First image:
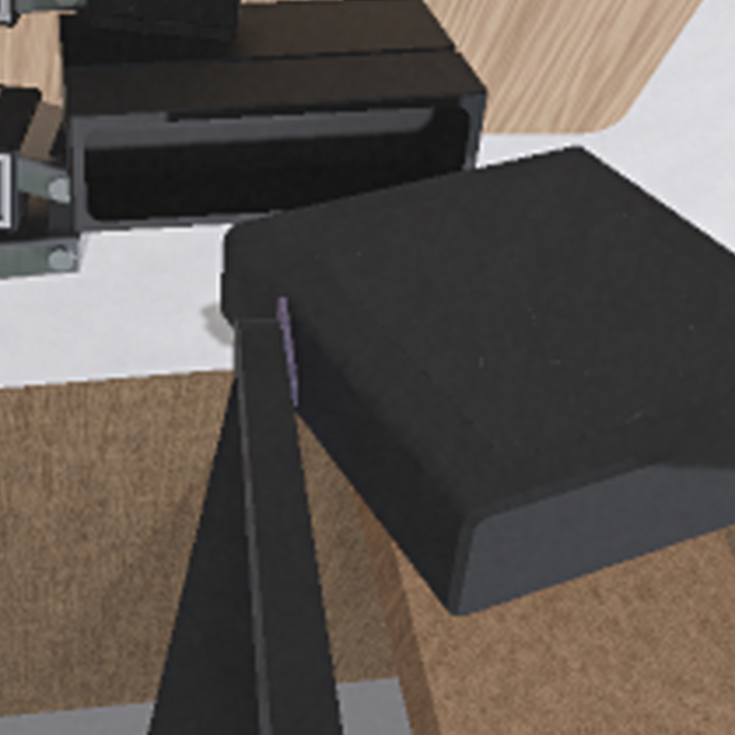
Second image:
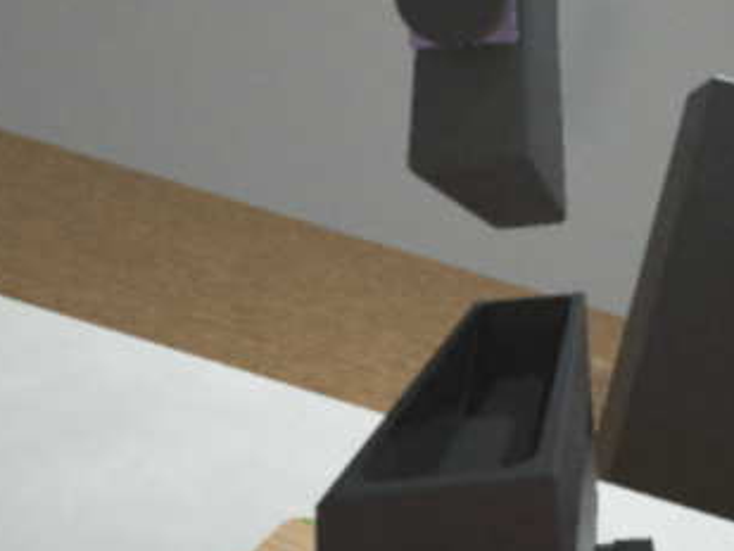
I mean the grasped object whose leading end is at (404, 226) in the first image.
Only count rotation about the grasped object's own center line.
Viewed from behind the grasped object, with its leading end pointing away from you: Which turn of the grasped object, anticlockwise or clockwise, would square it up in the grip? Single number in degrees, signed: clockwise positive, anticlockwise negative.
0
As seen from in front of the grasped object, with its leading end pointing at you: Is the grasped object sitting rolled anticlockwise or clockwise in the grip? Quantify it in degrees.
0 deg
